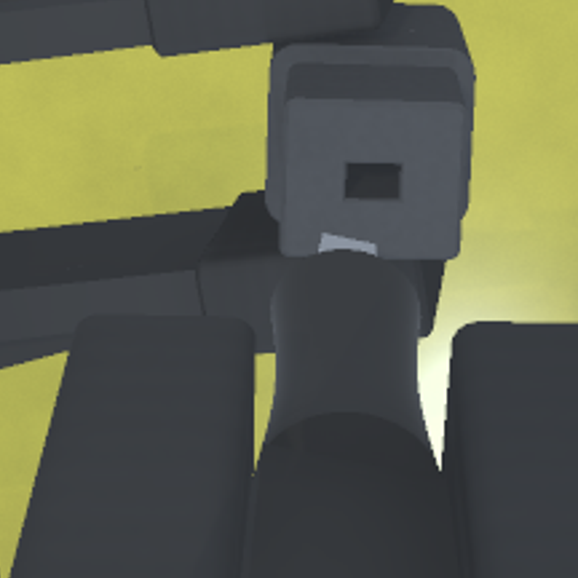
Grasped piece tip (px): [345, 254]
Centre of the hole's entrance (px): [373, 182]
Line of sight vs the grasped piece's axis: 24°
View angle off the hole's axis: 21°
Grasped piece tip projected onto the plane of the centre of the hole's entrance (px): [344, 204]
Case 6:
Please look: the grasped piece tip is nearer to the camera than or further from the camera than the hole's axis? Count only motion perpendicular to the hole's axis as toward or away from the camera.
Further
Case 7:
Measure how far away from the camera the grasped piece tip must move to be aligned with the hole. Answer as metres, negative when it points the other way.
-0.002
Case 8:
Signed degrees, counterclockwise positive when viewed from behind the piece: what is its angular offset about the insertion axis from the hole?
-11
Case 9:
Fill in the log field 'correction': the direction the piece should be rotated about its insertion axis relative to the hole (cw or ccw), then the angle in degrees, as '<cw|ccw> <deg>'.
ccw 11
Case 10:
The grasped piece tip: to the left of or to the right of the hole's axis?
Left
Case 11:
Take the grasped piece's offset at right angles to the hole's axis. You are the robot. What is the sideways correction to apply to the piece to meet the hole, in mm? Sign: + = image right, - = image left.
+2 mm
